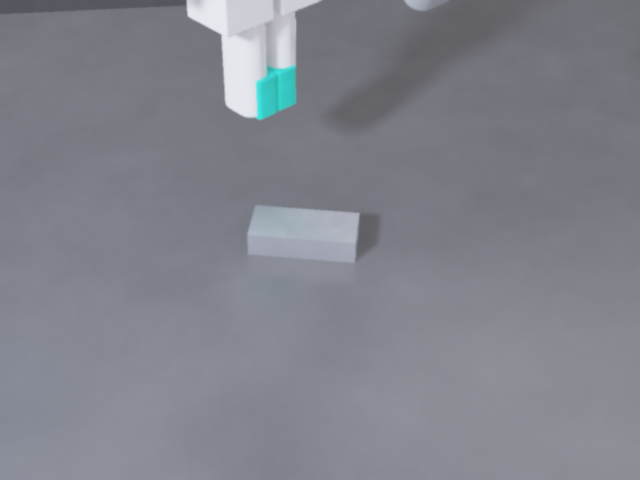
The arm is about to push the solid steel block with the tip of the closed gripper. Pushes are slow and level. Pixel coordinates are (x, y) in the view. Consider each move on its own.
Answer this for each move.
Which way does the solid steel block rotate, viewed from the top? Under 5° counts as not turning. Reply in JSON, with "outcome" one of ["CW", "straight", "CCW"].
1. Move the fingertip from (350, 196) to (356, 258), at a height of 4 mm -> {"outcome": "CW"}
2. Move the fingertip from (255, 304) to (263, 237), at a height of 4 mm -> {"outcome": "CW"}
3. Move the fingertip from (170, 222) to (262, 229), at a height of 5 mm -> {"outcome": "straight"}
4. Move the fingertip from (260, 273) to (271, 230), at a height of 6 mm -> {"outcome": "CW"}
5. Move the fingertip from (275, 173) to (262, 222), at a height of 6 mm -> {"outcome": "CCW"}
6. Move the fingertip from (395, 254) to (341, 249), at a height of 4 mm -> {"outcome": "CW"}
